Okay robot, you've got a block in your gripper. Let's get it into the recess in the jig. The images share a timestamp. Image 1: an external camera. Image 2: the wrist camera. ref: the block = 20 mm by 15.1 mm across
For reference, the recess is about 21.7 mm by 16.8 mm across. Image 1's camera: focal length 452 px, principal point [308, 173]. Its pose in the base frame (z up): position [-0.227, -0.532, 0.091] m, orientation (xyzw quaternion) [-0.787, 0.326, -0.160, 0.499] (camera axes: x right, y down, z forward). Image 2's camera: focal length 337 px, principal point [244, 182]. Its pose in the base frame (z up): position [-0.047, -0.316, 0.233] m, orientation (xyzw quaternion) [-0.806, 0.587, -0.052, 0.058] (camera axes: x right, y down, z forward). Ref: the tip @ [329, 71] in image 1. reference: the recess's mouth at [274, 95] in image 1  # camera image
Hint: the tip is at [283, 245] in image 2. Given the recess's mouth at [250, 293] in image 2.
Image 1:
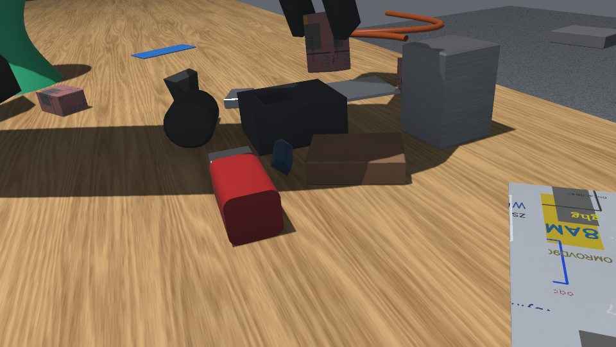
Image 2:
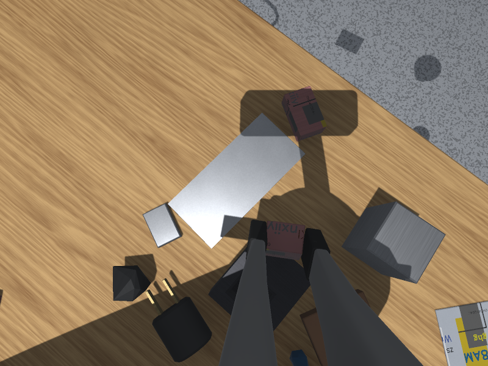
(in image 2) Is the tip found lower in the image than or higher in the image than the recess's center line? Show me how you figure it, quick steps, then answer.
Tip at [283, 245], recess at [250, 293]
Gap along the axis ≈ 7.6 mm
Pushed straight in, it lands at [282, 245]
Its miss has a component of 48.2 px toward the top of the picture
Scale that way ≈ 1.64 px/mm
Offset = 48.2 / 1.64 = 29.4 mm
So: higher
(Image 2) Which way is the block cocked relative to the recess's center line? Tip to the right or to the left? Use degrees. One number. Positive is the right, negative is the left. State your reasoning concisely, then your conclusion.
Tip at [283, 245]
30 mm back along its center line: [284, 237]
If it were straight, that would be at [291, 247]
The difference has a component of 6.5 px to the left
At about 1.9 px/mm, that's 6.5 / 1.9 = 3.4 mm
Its back end leans asin(3.4 / 30) = 7° that way, so its tip points to the right
So: 7
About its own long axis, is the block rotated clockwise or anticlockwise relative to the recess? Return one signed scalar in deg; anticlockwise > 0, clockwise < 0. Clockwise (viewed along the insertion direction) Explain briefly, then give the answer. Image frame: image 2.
Across its tip, its midline runs from [268, 243] to [299, 247]
Matched to the recess, that would run from [271, 235] to [296, 255]
So it's rolled about 32° anticlockwise
So: 32
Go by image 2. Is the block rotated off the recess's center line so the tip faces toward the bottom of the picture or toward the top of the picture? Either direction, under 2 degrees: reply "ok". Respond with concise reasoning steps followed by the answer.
Tip at [283, 245]
30 mm back along its center line: [284, 237]
If it were straight, that would be at [291, 247]
The difference has a component of 9.7 px toward the top of the picture
At about 1.93 px/mm, that's 9.7 / 1.93 = 5.0 mm
Its back end leans asin(5.0 / 30) = 10° that way, so its tip points toward the bottom of the picture
So: down
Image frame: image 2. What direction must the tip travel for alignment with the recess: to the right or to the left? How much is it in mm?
left, 19.9 mm
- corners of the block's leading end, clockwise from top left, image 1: [309, 72], [323, 70], [349, 69], [335, 71]
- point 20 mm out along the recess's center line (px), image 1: [270, 60]
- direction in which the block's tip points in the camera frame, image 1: [0.09, 0.96, 0.26]
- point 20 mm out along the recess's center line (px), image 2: [252, 299]
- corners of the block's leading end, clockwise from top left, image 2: [269, 231], [300, 236], [298, 259], [266, 254]
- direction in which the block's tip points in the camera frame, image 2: [0.10, 0.32, 0.94]
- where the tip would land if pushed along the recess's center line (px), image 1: [330, 84]
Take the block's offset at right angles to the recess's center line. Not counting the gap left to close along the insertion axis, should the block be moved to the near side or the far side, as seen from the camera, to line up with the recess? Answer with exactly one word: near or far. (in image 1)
near
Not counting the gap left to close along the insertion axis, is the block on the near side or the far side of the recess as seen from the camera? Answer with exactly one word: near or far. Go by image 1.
far
